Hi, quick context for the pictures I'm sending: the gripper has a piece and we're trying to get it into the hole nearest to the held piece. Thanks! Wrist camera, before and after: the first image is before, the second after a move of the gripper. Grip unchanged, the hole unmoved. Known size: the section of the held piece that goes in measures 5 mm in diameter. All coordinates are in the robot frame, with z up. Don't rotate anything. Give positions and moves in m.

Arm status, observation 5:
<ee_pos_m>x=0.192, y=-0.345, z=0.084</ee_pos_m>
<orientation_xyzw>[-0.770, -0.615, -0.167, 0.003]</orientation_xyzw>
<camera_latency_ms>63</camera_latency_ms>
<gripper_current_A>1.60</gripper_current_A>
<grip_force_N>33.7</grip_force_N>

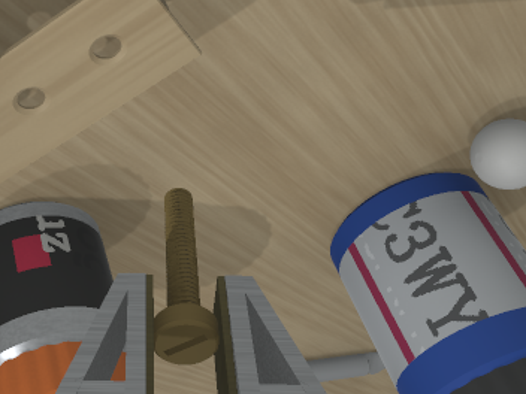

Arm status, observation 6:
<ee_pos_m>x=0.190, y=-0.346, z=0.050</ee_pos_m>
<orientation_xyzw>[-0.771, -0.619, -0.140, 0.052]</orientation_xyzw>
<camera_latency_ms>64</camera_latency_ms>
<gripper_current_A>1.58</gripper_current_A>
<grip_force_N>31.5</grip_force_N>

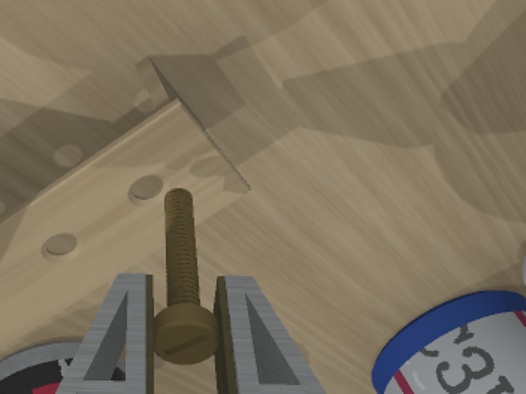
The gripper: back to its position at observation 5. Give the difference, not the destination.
x=0.002, y=0.001, z=0.034
